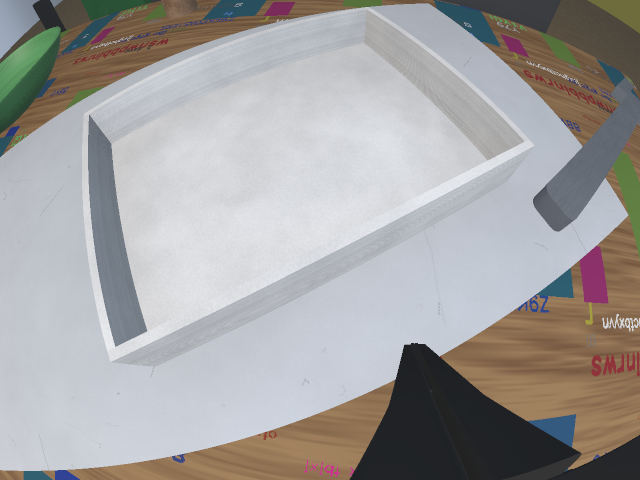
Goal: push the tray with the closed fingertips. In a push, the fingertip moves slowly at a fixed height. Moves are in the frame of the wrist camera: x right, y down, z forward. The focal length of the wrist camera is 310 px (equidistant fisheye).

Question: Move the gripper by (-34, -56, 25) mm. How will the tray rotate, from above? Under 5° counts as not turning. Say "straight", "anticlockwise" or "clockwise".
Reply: straight
